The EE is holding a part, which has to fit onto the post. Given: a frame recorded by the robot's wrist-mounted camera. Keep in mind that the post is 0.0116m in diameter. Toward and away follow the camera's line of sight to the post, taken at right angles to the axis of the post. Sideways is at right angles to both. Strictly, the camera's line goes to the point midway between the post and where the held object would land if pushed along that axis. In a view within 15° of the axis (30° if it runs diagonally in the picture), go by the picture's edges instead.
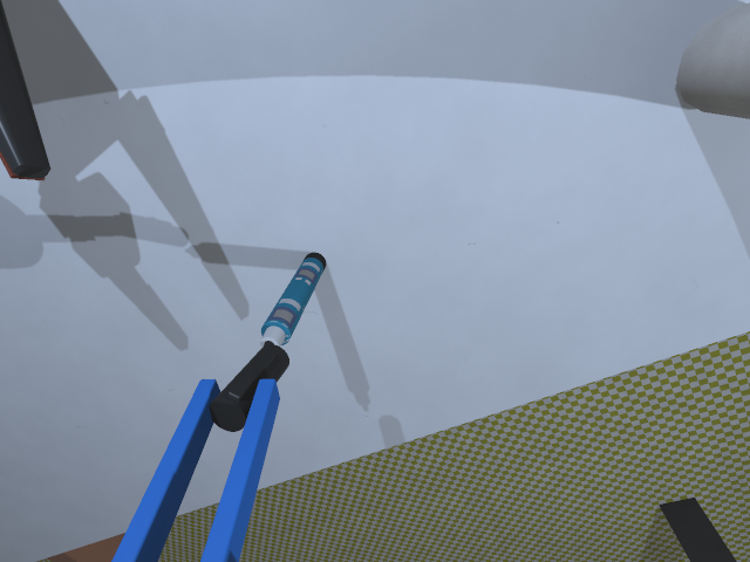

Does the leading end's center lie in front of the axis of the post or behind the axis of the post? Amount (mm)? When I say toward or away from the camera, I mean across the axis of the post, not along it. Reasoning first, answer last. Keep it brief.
Leading end at (274, 358), post at (265, 352)
Gap along the axis ≈ 15.2 mm
Pushed straight on, it lands at (284, 338)
Its miss has a component of 20.7 px toward the viewer
Scale that way ≈ 1.44 px/mm
Offset = 20.7 / 1.44 = 14.4 mm
=> In front, 14.4 mm

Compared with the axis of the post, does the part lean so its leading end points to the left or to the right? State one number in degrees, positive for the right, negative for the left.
9

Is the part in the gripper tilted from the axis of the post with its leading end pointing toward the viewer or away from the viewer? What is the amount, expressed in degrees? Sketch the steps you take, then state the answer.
If it were straight, the part would be seen about 45° from end-on
It's seen about 42° from end-on
Its tail end leans 45 - 42 = 3° toward the viewer, so its leading end points away from the viewer
=> Away, 3°
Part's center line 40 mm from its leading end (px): (227, 414)
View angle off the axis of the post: 45°
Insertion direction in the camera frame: [0.10, -0.47, 0.87]
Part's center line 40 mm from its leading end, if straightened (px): (240, 425)
